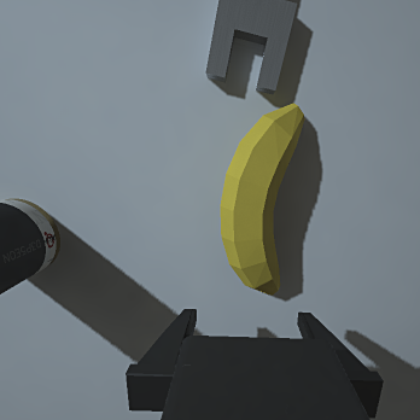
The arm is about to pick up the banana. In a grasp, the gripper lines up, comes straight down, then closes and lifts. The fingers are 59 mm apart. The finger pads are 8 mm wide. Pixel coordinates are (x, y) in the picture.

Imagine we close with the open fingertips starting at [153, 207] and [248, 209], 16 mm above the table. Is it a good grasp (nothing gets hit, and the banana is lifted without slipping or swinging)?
No
